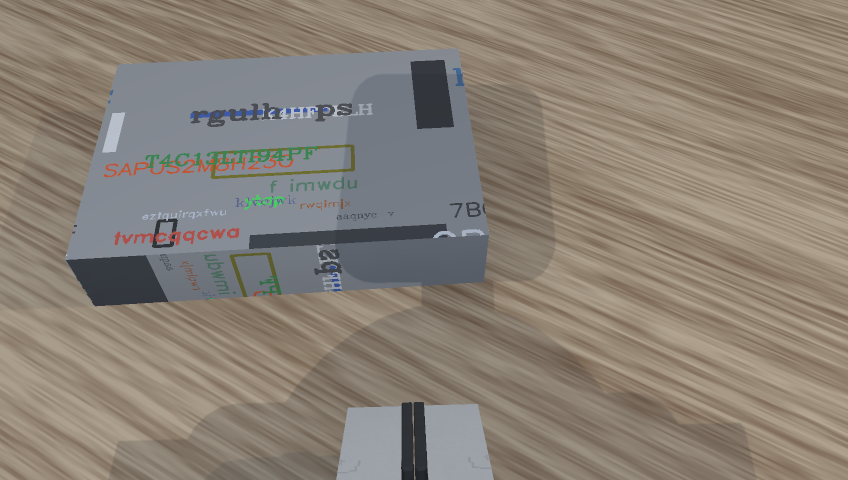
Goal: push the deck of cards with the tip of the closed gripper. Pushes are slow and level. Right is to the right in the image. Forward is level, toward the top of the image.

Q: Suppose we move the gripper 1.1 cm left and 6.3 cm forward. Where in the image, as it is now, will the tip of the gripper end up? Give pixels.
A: [368, 163]

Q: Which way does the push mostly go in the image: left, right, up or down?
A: up

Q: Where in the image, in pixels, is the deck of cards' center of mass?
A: [290, 167]

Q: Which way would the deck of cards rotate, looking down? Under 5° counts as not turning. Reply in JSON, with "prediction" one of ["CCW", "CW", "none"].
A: {"prediction": "CCW"}

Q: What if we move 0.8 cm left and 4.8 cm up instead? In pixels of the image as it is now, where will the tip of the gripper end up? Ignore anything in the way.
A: [339, 268]

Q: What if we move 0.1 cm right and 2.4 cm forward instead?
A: [421, 311]
